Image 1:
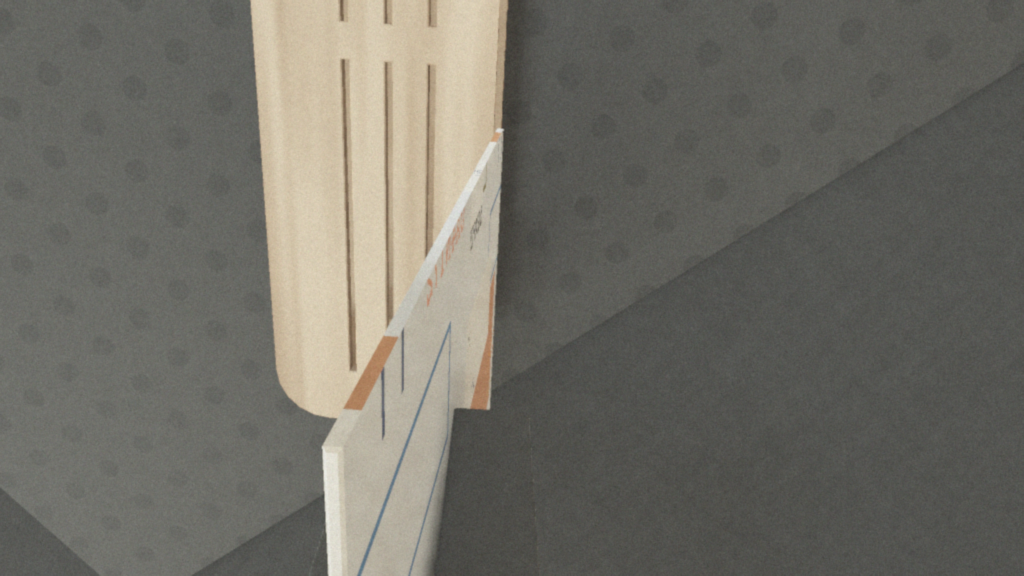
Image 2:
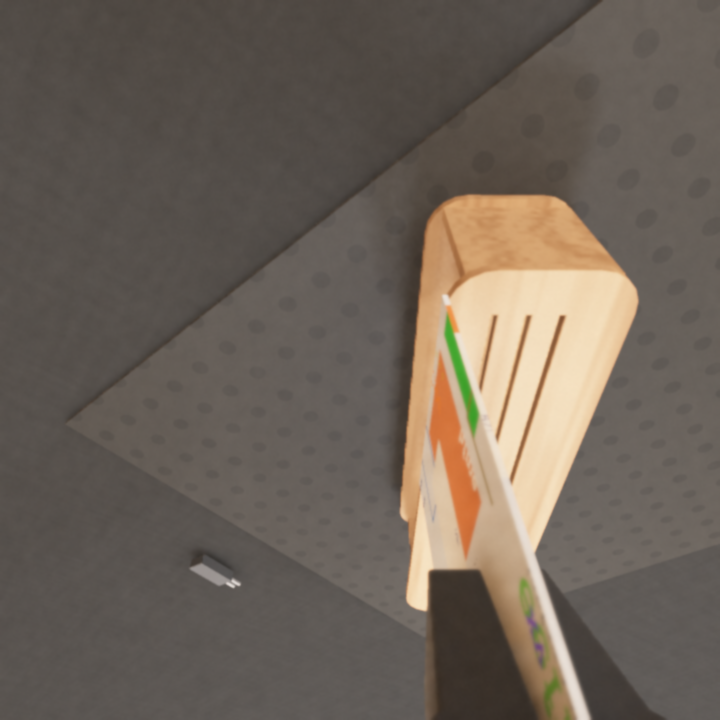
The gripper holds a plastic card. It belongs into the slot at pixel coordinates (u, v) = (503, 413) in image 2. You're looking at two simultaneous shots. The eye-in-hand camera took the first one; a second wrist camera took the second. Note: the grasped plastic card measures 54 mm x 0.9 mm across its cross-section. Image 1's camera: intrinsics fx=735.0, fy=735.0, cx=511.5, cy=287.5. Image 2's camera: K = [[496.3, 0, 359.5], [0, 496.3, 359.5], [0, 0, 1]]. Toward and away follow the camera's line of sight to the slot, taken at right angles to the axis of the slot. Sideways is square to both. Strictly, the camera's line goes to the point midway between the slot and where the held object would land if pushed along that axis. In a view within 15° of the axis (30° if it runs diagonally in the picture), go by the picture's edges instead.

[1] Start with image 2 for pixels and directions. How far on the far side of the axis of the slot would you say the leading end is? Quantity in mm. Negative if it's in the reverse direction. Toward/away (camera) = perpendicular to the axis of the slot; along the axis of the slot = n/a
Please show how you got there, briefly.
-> Image 2: leading end at (430, 403), slot at (503, 413)
Image 1: leading end at (492, 293), slot at (389, 230)
Let g be the gap along the axis, d the offset away from image 2's camera, and s the offset to the right in image 2
s ≈ -14.7 mm
In image 2 it looks -6.0 mm out along the axis: 0.74 g + 0.67 d + 0.06 s = -6.0
In image 1 it looks -0.1 mm out along the axis: 0.35 g - 0.64 d + 0.69 s = -0.1
Solving: g = 4.9 mm, d = -13.0 mm
=> -13.0

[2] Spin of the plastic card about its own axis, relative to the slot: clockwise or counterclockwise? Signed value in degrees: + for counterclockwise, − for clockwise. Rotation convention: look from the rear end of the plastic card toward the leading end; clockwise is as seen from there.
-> 0

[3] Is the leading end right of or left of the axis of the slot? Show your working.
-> Leading end at (430, 403), slot at (503, 413)
Gap along the axis ≈ 5.0 mm
Pushed straight in, it lands at (428, 387)
Its miss has a component of 66.6 px left
Scale that way ≈ 4.52 px/mm
Offset = 66.6 / 4.52 = 14.7 mm
=> left

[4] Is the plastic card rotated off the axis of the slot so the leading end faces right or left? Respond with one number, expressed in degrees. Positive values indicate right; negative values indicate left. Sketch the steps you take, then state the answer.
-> Leading end at (430, 403)
30 mm back along its center line: (458, 530)
If it were straight, that would be at (450, 530)
The difference has a component of 7.2 px right
At about 6.07 px/mm, that's 7.2 / 6.07 = 1.2 mm
Its rear end leans asin(1.2 / 30) = 2° that way, so its leading end points left
=> -2

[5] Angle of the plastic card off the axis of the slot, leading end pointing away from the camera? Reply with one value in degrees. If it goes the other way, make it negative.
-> -1

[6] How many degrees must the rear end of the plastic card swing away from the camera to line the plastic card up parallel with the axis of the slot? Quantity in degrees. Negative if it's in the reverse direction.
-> -1
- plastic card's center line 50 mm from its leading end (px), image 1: (446, 474)
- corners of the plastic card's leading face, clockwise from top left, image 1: (497, 137), (503, 137), (488, 427), (483, 426)
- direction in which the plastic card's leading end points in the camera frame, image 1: [0.07, -0.36, 0.93]
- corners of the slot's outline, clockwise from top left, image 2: (524, 320), (530, 320), (487, 483), (482, 483)
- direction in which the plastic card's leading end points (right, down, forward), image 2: [-0.04, -0.63, 0.77]
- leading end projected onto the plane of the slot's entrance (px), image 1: (494, 282)

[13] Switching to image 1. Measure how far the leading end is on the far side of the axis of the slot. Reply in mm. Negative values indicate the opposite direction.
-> 2.5

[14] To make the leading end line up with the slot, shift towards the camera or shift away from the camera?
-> towards
